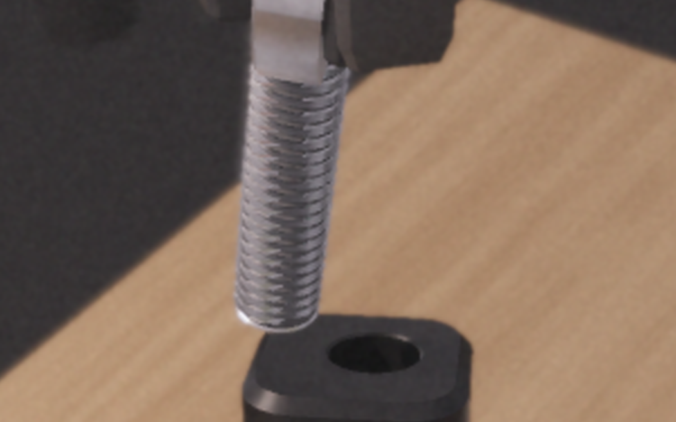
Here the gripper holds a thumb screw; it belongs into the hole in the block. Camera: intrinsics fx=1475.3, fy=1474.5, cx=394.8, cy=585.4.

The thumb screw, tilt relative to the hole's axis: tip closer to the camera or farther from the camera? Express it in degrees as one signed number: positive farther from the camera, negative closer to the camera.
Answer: 17.0
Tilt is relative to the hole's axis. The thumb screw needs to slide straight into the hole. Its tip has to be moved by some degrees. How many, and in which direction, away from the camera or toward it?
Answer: 17.0 degrees, toward the camera.
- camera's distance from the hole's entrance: 14.1 cm
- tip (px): (276, 307)
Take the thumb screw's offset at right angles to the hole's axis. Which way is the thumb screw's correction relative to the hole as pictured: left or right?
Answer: Right
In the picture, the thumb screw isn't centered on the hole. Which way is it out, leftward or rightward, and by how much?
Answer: Leftward, 9 mm
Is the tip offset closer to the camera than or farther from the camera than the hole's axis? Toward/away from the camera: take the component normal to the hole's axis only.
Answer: closer
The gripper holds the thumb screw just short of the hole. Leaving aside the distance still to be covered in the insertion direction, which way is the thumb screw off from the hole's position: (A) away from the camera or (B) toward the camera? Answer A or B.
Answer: B
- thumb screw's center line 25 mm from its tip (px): (300, 61)
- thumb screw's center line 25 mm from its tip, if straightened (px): (266, 22)
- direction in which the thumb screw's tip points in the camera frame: [-0.14, 0.63, 0.77]
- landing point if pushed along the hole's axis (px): (278, 360)
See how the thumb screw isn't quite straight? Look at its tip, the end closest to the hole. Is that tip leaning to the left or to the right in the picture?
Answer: Left
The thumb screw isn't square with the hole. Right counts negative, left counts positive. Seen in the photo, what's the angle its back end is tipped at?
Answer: -6.3°
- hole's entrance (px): (374, 352)
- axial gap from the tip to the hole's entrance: 5 mm
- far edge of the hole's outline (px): (373, 333)
